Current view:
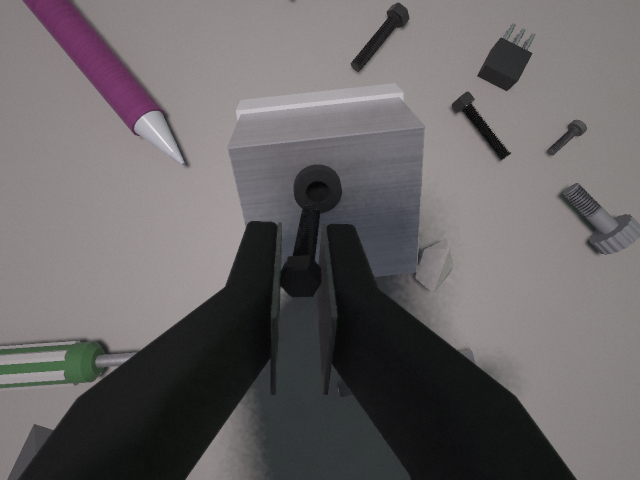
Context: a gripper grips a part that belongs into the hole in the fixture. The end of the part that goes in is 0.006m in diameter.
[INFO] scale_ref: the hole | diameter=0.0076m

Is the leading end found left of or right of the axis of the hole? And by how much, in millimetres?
3 mm left
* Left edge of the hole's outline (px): [306, 193]
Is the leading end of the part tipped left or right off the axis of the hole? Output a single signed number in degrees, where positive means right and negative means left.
6.3
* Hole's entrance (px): [317, 192]
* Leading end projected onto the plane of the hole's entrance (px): [310, 198]
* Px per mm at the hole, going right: 3.0
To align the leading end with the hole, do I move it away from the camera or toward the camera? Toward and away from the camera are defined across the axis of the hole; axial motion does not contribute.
Toward
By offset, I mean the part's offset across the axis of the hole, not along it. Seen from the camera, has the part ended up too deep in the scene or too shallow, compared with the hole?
Too deep
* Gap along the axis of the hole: 10 mm
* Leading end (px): [311, 212]
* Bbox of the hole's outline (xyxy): [306, 181, 329, 202]
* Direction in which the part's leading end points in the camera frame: [0.06, -0.54, 0.84]
